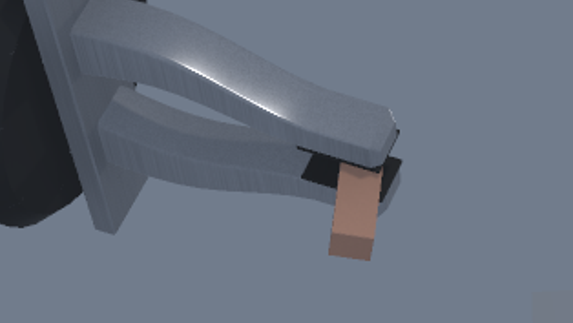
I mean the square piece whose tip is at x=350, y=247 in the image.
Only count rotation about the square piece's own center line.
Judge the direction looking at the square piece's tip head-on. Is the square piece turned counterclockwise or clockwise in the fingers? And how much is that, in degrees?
Clockwise, 10°
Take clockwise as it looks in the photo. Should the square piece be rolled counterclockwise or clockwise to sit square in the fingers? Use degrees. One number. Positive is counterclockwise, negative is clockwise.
10
